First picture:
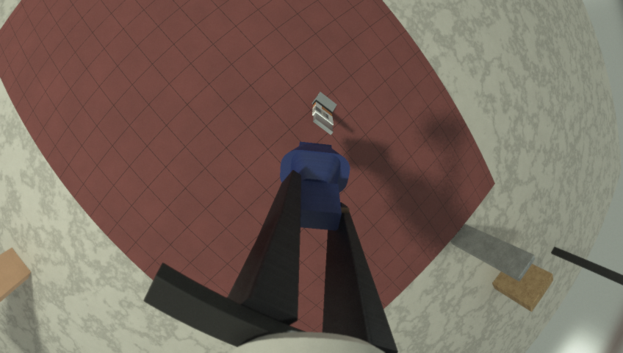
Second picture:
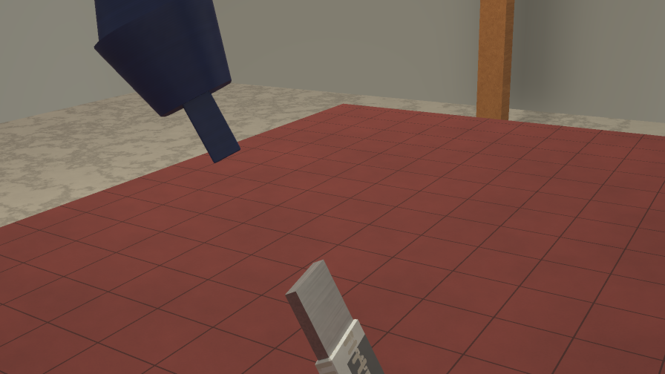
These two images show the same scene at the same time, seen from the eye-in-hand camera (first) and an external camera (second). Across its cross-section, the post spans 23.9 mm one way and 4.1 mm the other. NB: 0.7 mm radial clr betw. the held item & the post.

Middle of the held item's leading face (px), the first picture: x=315, y=147
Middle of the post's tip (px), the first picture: x=323, y=126
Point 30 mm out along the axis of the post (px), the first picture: x=323, y=137
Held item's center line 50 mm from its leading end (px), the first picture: x=314, y=176
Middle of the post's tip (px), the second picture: x=304, y=276
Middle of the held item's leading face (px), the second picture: x=227, y=154
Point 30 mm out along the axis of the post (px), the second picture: x=263, y=193
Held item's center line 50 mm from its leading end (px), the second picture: x=149, y=11
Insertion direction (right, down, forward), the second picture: [0.43, 0.89, 0.15]
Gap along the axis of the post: 45.5 mm
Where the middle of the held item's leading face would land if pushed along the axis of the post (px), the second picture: x=289, y=277
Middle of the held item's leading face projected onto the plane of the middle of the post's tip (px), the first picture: x=315, y=130
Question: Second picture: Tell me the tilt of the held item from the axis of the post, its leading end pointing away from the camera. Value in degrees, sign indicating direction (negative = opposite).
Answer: 1
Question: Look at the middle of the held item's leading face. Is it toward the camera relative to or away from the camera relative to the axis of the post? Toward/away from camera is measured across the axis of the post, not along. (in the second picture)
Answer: Away
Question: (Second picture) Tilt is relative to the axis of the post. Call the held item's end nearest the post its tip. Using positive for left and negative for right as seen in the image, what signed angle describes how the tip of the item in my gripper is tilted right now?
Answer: -2°
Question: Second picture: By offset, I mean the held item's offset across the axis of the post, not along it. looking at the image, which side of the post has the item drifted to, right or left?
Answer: left
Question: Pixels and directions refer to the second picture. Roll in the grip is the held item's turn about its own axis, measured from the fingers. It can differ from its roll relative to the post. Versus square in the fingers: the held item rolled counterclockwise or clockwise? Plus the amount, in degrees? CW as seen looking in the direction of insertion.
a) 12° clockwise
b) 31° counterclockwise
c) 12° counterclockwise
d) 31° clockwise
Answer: b
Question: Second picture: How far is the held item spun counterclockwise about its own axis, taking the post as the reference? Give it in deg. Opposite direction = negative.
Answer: 32
